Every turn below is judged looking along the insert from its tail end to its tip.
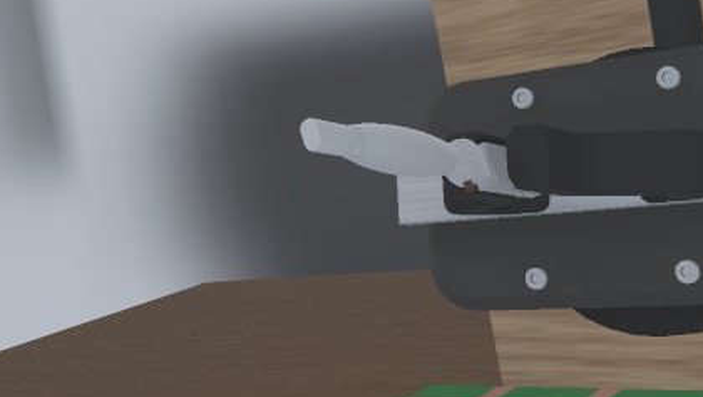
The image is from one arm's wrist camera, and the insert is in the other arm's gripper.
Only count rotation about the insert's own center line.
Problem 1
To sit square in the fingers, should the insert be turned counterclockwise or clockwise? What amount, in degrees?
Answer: 17 degrees counterclockwise
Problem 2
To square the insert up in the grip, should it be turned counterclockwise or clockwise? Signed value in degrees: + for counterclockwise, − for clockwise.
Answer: 17
